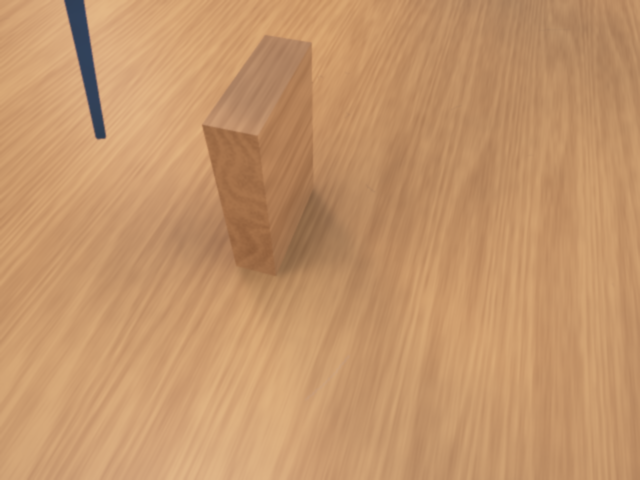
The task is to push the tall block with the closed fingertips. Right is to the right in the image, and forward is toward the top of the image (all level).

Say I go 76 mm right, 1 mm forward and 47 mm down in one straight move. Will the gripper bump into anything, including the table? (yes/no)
yes
